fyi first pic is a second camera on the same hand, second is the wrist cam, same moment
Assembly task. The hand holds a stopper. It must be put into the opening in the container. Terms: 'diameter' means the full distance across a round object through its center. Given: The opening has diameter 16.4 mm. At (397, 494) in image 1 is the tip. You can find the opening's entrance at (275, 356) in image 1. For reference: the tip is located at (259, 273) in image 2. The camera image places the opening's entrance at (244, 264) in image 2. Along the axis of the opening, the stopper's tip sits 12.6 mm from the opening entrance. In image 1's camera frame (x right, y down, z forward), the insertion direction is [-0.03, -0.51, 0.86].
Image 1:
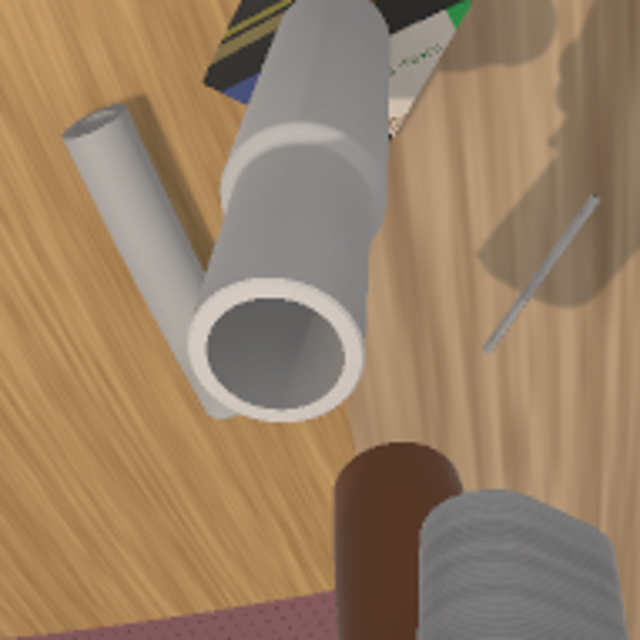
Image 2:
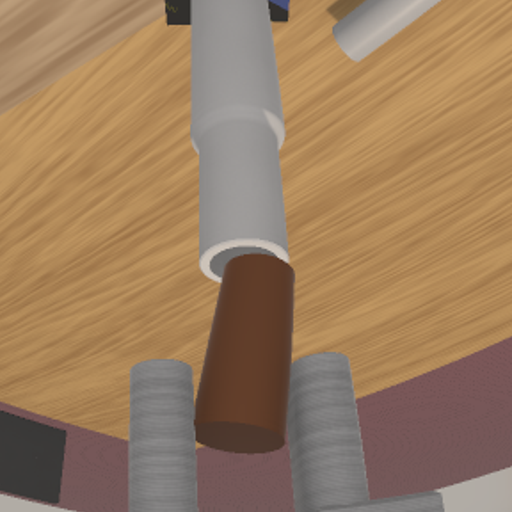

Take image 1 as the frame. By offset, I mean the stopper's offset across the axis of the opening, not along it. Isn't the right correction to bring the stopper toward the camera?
Yes

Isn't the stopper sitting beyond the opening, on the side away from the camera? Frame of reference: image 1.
Yes

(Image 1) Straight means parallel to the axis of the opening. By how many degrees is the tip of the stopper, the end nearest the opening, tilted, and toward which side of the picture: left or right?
6° to the left

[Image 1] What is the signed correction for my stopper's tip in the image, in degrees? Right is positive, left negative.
6°

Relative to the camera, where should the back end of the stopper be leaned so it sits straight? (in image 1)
Away from the camera
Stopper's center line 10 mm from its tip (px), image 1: (408, 553)
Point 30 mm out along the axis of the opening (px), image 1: (244, 547)
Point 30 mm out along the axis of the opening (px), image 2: (247, 383)
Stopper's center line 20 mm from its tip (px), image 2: (247, 361)
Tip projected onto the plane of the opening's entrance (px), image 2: (256, 223)
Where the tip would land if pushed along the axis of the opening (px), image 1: (396, 421)
